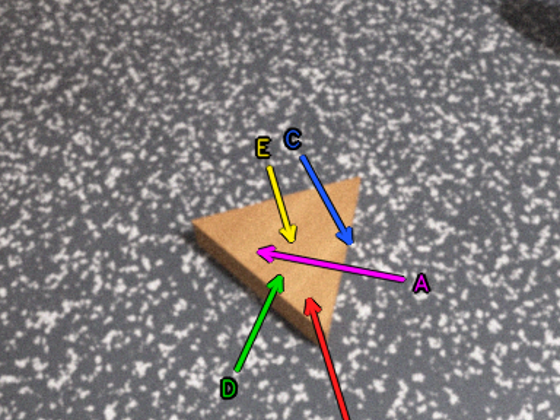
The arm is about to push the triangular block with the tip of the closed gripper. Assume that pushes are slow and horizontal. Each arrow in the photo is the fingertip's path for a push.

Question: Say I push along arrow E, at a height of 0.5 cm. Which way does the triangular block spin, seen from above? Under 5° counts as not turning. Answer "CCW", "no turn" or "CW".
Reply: no turn
